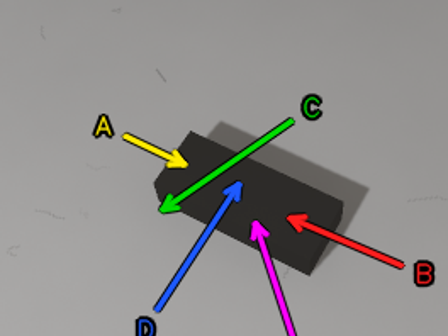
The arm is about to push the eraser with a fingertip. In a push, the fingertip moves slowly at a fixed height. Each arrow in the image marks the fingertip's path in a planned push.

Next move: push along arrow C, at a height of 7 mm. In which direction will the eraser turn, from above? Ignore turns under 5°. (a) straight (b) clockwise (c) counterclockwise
c
